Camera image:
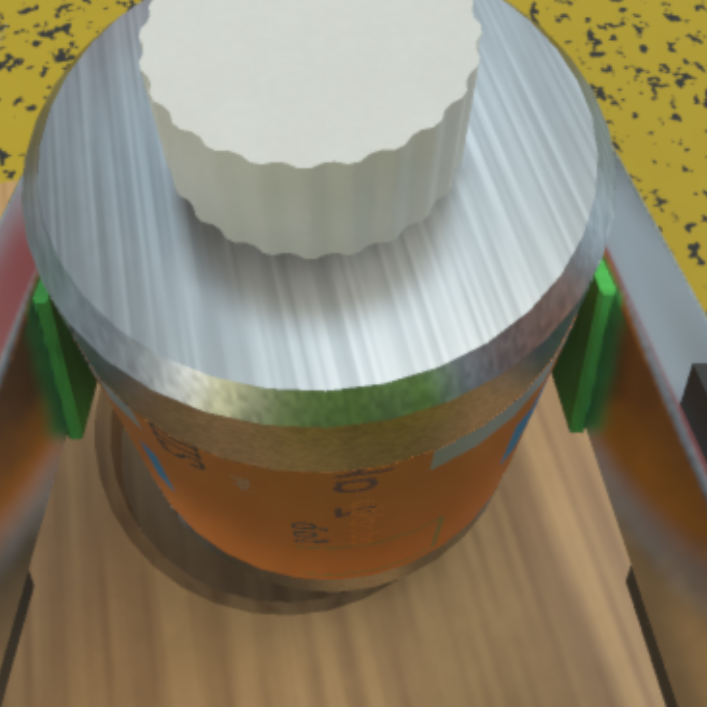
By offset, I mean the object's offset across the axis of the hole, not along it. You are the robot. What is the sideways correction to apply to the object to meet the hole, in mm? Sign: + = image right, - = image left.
-6.1 mm

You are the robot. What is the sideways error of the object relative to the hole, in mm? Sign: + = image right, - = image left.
+6.1 mm

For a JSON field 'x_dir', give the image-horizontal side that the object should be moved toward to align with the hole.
left

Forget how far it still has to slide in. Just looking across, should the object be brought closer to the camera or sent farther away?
farther away

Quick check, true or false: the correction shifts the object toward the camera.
False

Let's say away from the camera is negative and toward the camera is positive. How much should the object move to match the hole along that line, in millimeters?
-2.8 mm
